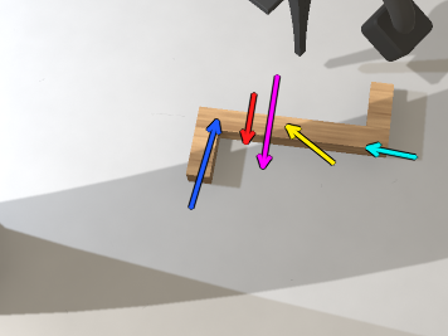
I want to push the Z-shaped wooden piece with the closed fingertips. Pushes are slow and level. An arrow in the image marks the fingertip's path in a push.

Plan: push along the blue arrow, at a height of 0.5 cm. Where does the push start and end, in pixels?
From (191, 207) to (216, 121)

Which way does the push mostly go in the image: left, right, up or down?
up

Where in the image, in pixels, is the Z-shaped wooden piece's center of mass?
(292, 132)

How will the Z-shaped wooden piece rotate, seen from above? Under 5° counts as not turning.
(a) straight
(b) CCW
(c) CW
c
